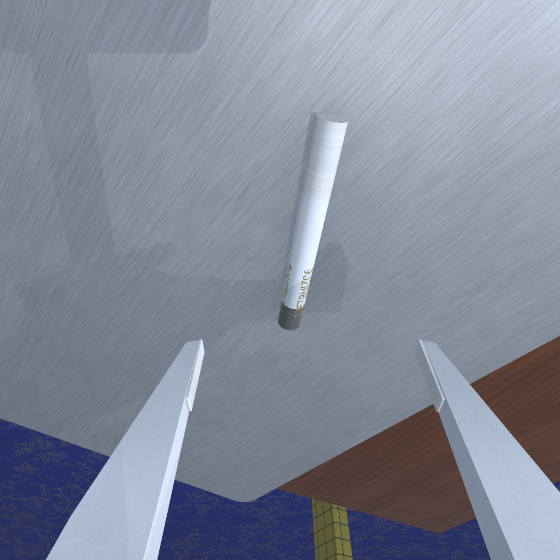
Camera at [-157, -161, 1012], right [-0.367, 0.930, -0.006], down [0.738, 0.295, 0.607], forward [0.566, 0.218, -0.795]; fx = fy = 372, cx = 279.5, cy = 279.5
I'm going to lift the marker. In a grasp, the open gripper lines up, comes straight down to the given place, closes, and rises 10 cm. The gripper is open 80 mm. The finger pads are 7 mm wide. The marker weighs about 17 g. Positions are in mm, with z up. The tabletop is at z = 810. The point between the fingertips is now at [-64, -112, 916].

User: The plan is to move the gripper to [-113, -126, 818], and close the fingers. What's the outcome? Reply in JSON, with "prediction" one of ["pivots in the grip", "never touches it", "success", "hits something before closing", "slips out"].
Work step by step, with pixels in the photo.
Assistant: Open fingertips: [234, 131] and [393, 130]
Their height above the table: 8 mm
Way in: clear.
The fingers overlap it by 9 mm from their tips.
Width at the pads: 16 mm
Once gripped, the pads press on it head-on.
Weight: about 17 g
Center of mass: [306, 238], 63 mm horizontally from the middle of where it's gripped
The pads can hold that.
Answer: {"prediction": "success"}

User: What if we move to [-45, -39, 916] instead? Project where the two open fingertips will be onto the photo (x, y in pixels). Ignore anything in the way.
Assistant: [352, 414] and [531, 414]

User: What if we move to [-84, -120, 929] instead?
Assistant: [188, 329] and [444, 329]

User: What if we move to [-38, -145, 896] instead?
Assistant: [123, 330] and [305, 330]

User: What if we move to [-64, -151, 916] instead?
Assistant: [98, 317] and [324, 317]
